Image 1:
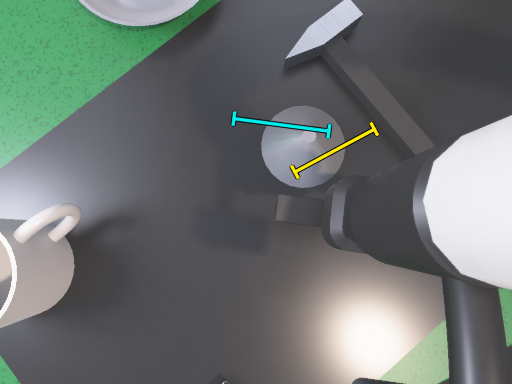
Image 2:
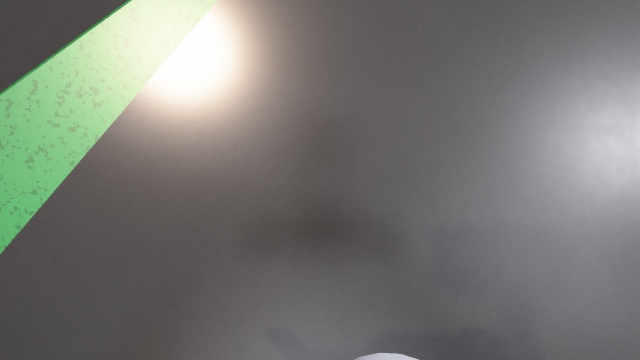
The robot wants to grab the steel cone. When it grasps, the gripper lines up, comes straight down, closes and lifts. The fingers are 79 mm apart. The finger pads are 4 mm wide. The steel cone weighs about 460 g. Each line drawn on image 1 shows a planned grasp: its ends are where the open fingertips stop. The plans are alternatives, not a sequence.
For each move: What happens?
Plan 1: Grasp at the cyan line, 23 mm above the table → It slips out of the fingers as they lift.
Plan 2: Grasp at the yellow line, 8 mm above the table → A finger hits the steel cone on the way in.
